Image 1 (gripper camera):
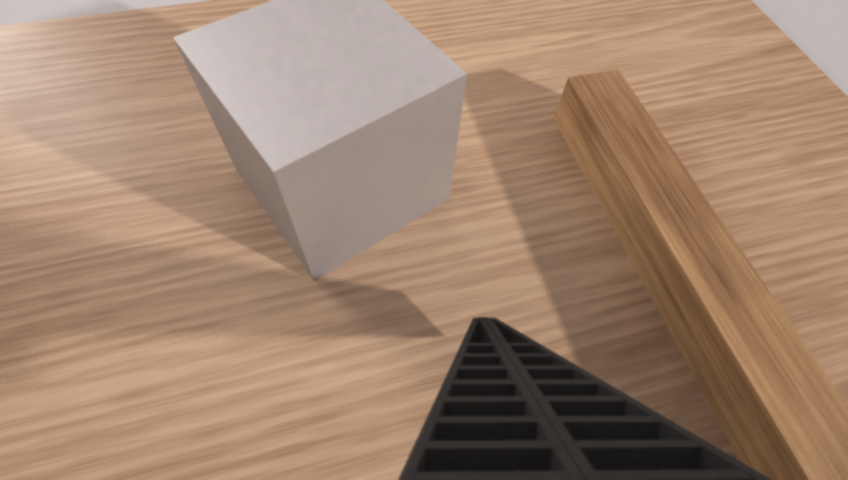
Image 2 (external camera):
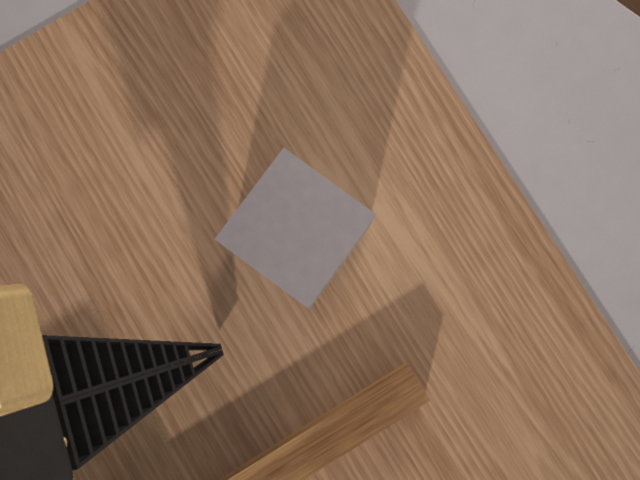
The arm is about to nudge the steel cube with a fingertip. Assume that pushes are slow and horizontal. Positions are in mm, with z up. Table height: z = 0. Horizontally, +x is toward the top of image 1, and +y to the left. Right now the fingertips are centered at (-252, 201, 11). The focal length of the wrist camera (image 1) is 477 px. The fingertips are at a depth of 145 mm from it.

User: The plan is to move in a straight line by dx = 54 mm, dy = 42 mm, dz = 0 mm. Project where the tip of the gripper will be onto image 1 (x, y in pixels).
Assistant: (357, 187)

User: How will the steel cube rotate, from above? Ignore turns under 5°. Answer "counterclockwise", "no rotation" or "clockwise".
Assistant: no rotation
